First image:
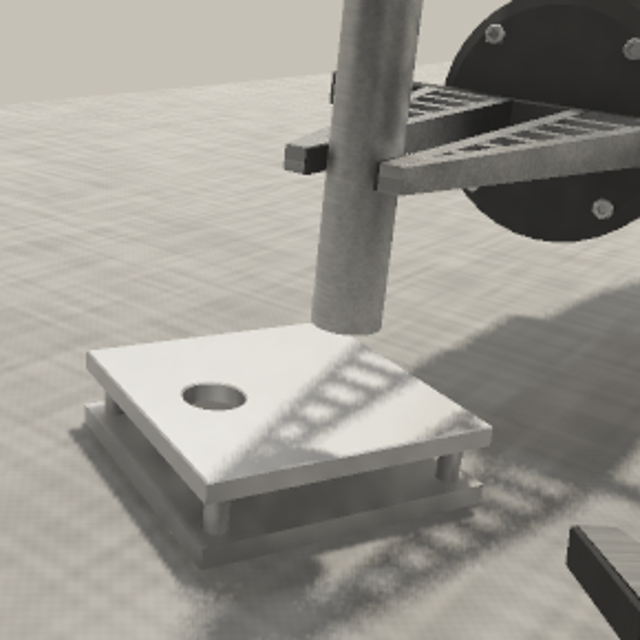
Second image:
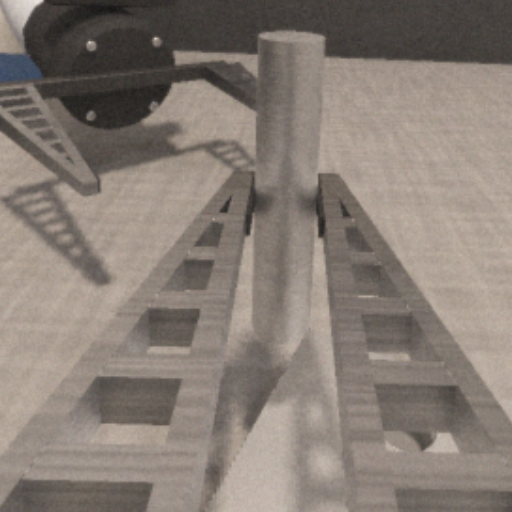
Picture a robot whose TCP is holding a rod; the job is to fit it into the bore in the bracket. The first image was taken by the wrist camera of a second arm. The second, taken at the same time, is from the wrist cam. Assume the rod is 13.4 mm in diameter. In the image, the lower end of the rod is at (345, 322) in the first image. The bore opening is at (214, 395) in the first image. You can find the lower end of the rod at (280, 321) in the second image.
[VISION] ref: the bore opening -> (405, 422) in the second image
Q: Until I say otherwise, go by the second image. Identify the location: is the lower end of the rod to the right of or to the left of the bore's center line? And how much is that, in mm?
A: left, 30.5 mm
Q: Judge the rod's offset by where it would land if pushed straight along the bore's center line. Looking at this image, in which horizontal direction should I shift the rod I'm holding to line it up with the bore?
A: To the right.
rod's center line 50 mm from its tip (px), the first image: (377, 53)
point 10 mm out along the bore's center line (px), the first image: (217, 352)
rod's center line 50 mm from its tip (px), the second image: (289, 112)
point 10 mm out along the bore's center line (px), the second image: (409, 387)
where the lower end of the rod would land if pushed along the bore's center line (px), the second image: (277, 415)
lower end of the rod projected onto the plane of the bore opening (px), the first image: (331, 446)
